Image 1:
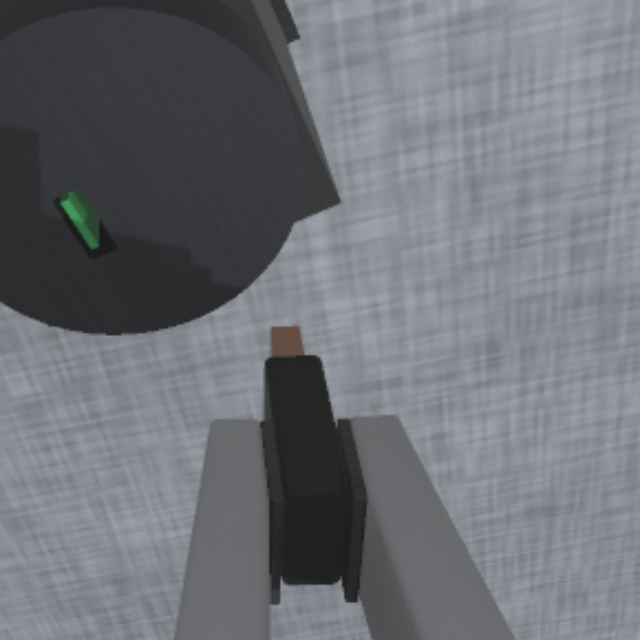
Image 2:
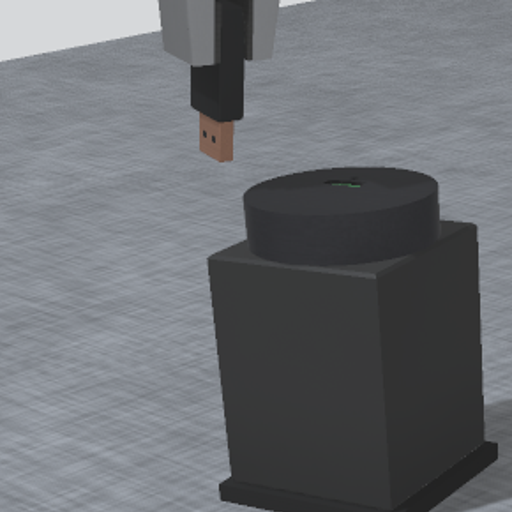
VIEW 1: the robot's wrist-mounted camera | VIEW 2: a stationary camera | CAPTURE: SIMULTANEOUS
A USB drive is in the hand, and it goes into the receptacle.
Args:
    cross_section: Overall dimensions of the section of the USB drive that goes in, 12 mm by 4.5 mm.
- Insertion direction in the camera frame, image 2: [0.05, 0.88, 0.47]

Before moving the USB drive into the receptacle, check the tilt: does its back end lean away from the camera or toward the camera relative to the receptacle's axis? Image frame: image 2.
Toward

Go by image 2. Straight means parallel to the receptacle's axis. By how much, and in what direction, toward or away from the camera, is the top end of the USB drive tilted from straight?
5° toward the camera
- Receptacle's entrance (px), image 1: (85, 225)
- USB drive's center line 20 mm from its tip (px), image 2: (217, 84)
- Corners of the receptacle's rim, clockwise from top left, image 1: (51, 201), (79, 188), (118, 248), (91, 260)

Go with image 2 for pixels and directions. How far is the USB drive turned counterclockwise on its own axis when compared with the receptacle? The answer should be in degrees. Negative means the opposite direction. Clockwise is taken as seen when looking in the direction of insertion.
-24

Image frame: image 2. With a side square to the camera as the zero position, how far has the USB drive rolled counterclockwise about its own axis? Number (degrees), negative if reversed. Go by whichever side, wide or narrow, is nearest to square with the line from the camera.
30

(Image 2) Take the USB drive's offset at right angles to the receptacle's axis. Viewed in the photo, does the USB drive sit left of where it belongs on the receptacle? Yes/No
Yes

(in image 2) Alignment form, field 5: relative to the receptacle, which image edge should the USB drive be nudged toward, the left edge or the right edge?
Right edge
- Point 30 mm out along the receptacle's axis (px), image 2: (336, 75)
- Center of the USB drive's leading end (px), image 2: (215, 155)
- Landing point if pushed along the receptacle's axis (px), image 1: (275, 319)
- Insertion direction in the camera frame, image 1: [-0.08, -0.65, 0.75]
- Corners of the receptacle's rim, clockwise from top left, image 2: (322, 183), (331, 179), (366, 182), (358, 186)
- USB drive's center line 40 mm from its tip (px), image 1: (311, 530)
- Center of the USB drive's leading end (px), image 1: (284, 357)
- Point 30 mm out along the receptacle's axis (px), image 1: (85, 355)
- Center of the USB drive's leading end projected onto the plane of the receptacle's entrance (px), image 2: (219, 190)
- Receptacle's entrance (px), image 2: (344, 183)

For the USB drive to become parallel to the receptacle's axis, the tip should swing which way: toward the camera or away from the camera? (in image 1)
Toward

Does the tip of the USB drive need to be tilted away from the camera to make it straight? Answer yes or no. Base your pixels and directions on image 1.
no
